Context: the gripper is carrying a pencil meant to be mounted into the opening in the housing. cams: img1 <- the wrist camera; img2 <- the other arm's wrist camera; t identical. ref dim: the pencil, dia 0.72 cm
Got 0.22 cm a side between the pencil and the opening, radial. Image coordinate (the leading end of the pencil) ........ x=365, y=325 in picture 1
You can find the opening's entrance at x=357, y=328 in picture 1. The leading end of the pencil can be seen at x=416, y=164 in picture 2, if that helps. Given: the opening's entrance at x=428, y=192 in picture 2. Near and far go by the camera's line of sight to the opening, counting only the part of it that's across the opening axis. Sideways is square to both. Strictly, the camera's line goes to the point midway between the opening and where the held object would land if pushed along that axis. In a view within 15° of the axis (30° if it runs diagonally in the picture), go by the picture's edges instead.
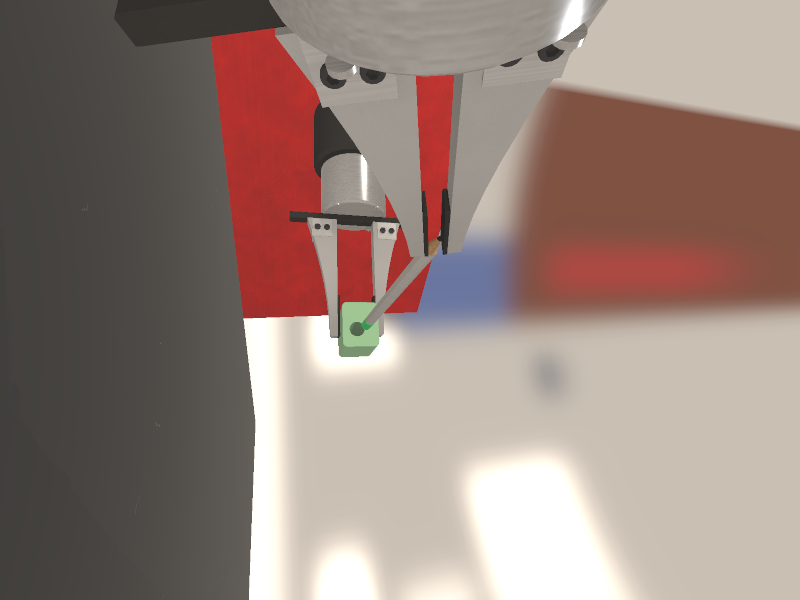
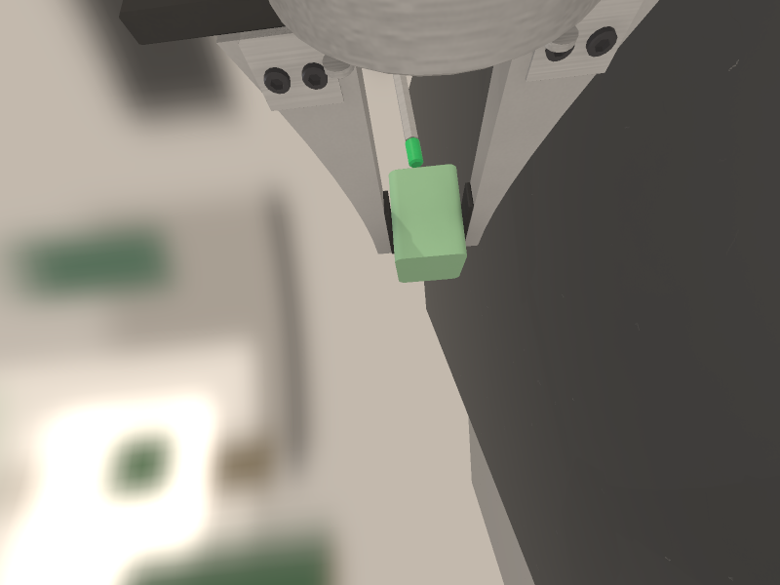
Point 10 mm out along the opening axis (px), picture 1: x=358, y=325
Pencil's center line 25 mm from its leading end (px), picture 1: x=374, y=315
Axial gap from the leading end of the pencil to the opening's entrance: 16 mm
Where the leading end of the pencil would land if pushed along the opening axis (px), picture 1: x=362, y=331
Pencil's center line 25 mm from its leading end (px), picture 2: x=408, y=121
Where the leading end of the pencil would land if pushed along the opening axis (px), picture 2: x=419, y=195
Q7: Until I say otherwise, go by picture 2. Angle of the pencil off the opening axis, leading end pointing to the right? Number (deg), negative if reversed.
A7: 5
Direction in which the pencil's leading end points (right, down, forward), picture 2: [0.15, 0.96, -0.23]
